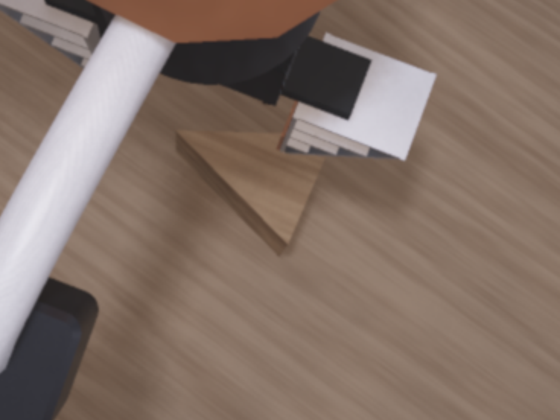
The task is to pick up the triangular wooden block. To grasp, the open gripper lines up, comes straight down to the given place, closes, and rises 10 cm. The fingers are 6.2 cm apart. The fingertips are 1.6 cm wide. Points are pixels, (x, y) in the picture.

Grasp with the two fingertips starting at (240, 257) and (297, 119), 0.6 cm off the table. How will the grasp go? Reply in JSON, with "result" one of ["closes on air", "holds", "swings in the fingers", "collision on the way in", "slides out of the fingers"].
{"result": "holds"}
